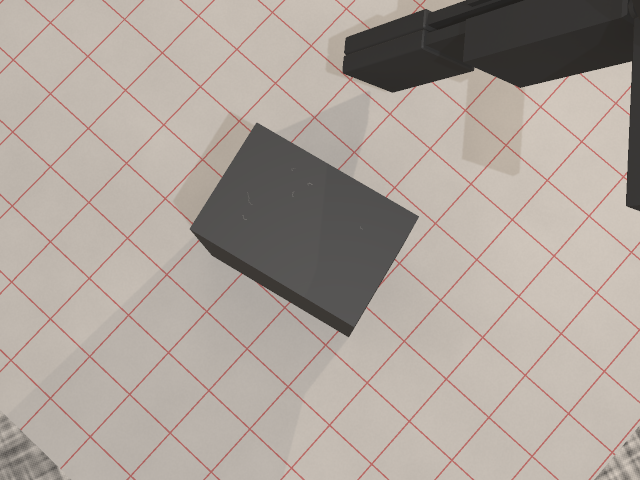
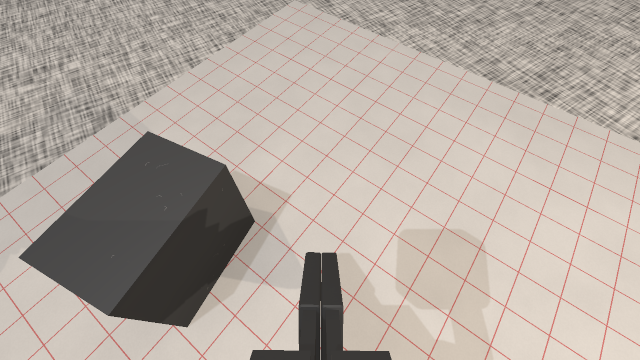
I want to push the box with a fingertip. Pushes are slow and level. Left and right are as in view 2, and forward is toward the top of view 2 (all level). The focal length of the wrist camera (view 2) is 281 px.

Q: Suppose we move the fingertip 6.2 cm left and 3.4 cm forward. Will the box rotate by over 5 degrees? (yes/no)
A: yes

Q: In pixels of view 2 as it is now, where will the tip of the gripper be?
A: (203, 211)

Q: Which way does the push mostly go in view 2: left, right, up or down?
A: left

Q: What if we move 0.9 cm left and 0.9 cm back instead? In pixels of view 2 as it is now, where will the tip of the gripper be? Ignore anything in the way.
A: (300, 298)
